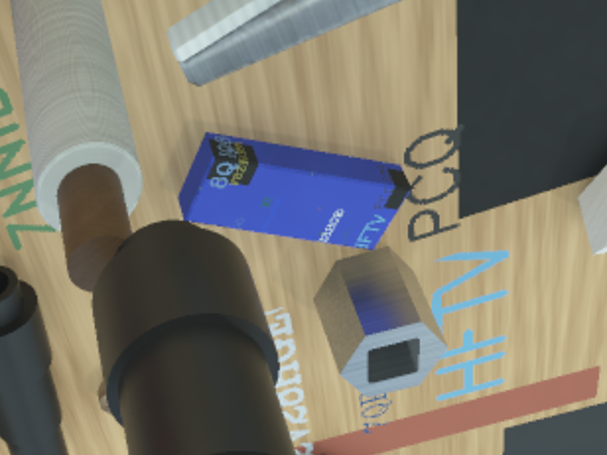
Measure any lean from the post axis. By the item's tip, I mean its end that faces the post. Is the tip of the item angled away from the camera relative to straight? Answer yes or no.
yes
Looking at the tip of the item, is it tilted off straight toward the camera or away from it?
Away
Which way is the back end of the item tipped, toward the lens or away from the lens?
Toward the lens
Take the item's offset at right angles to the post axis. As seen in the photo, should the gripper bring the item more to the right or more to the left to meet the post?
It should bring it more to the left.
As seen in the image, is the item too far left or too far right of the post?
Too far right
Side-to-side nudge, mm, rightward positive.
-9.3 mm
